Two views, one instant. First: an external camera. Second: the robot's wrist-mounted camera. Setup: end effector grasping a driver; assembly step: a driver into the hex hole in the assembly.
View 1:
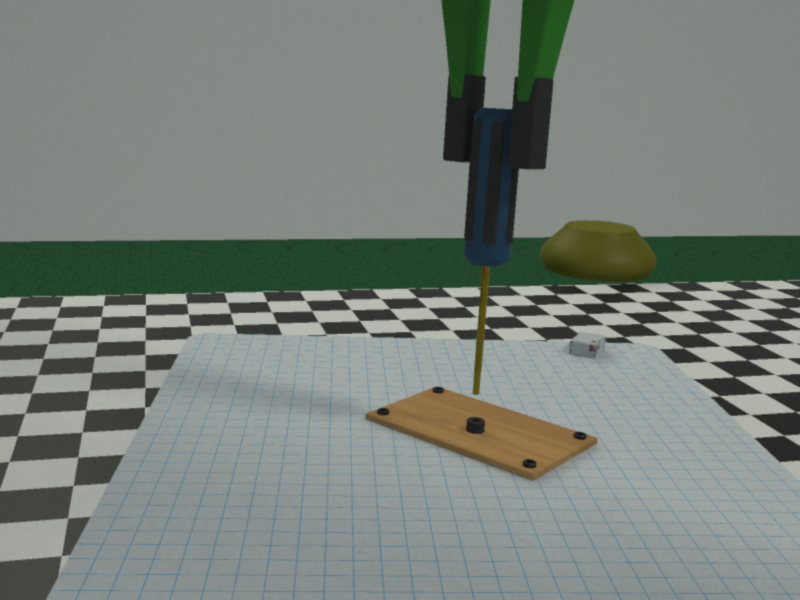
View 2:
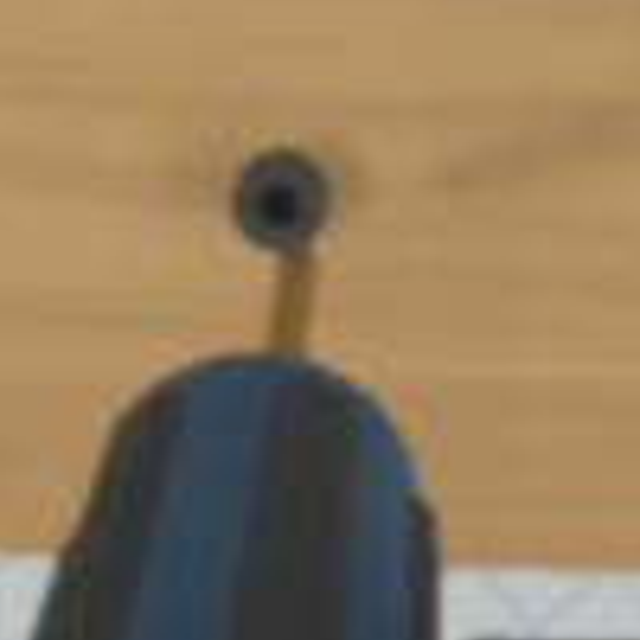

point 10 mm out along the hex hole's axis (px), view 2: [270, 230]
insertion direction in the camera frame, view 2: [0.01, -0.32, 0.95]
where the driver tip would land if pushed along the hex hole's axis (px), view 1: [474, 417]
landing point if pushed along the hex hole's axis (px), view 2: [307, 234]
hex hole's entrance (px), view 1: [475, 419]
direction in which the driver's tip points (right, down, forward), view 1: [-0.06, 0.98, 0.21]

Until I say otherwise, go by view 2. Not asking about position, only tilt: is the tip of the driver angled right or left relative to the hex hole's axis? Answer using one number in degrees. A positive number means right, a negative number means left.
-1

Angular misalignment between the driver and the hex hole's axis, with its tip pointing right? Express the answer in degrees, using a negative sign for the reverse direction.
-1
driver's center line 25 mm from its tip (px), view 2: [285, 348]

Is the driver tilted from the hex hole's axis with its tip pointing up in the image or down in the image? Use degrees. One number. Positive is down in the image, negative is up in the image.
-3
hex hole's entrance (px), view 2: [278, 206]
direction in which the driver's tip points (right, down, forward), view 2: [-0.01, -0.37, 0.93]

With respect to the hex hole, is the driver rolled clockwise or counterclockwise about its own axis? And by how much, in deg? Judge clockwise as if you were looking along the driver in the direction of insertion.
Unclear from this view: probably between 21° clockwise and 16° counterclockwise. A closer look or another angle would help.

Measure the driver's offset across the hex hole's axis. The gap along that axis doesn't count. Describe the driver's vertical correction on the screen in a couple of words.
Move it up
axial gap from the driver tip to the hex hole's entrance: 10.6 mm
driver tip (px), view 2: [300, 260]

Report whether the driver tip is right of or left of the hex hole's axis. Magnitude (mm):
2.3 mm right

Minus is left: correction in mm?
-2.3 mm
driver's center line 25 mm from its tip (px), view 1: [480, 337]
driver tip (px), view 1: [475, 393]

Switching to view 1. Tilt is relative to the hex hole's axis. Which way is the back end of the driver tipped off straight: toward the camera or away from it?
The back end is tipped away from the camera.
